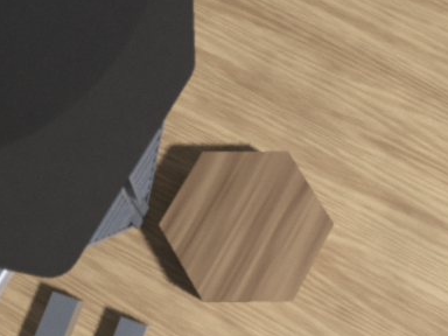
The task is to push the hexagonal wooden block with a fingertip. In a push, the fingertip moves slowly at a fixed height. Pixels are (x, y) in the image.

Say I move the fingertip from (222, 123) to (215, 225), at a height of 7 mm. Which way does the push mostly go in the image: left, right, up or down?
down

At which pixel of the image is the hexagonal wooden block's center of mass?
(244, 228)

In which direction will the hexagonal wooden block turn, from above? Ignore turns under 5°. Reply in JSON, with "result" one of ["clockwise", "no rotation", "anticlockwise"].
{"result": "anticlockwise"}
